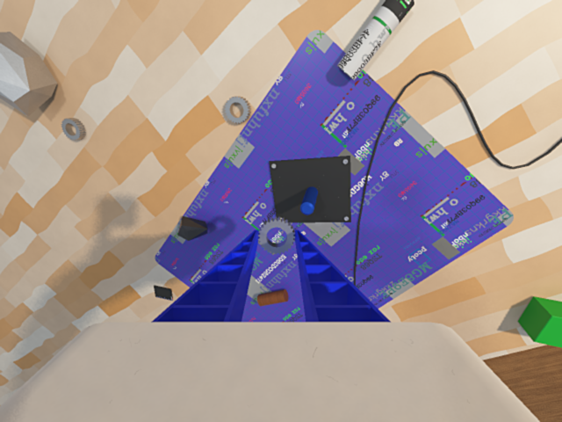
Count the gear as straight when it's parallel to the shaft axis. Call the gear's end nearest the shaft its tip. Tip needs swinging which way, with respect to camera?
Toward the camera.
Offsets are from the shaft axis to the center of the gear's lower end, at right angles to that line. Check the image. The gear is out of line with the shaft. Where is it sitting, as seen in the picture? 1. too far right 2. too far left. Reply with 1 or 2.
2
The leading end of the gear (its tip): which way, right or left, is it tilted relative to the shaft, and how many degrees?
Left, 8.1°
